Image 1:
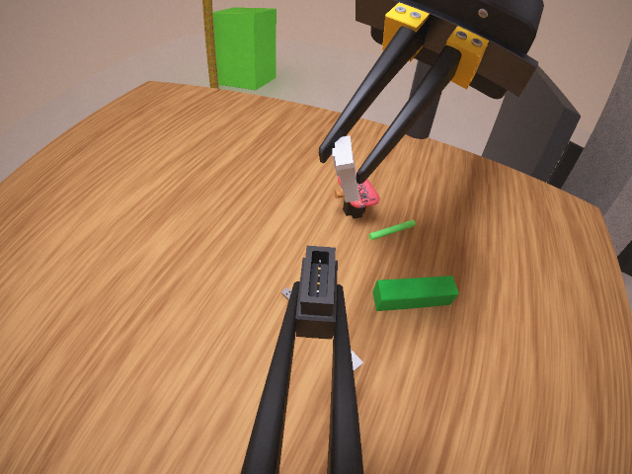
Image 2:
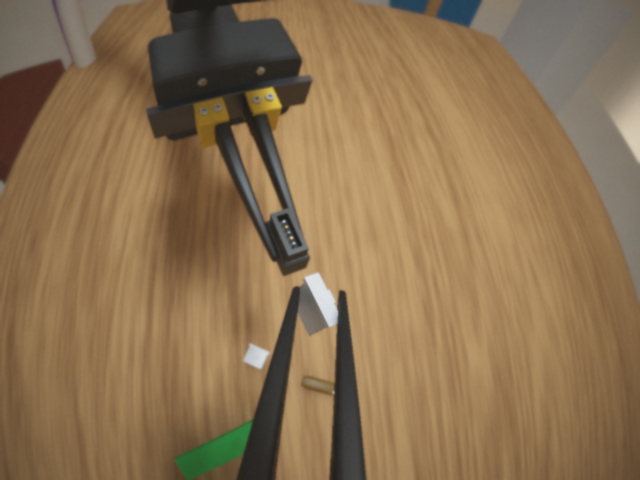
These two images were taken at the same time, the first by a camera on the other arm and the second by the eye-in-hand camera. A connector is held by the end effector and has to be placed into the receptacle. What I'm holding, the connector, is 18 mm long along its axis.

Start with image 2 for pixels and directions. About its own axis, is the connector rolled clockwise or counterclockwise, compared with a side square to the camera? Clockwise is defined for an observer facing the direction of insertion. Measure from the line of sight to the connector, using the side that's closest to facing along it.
Clockwise

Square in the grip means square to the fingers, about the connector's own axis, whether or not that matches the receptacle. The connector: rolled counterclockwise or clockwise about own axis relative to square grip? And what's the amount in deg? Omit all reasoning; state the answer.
Counterclockwise, 34°

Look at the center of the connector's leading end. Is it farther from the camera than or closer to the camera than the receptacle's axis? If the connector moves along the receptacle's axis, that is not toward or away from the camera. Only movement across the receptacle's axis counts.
Closer

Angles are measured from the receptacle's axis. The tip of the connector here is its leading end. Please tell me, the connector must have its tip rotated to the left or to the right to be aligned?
To the right.

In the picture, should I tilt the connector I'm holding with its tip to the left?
No

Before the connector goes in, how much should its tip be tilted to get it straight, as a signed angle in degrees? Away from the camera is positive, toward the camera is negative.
+9°

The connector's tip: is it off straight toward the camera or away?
Toward, by 9°.

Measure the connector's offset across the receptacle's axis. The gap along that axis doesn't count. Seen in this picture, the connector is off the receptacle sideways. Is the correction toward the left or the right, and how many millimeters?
Toward the left, 17.3 mm

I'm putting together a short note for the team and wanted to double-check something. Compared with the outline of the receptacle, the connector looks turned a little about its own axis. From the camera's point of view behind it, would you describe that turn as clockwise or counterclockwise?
Counterclockwise
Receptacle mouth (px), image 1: (319, 272)
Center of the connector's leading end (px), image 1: (351, 187)
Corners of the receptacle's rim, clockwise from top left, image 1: (312, 250), (329, 251), (326, 297), (307, 296)
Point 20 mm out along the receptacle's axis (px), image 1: (322, 230)
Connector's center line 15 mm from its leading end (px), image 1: (344, 155)
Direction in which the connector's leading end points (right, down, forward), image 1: [0.24, 0.69, 0.68]
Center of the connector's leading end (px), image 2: (304, 313)
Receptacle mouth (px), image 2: (289, 230)
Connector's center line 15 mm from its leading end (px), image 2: (320, 301)
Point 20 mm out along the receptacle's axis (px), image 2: (294, 208)
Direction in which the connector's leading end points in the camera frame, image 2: [-0.41, 0.50, 0.76]
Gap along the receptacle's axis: 5.1 mm
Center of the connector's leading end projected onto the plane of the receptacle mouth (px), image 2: (302, 316)
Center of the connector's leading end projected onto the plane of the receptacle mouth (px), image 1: (349, 197)
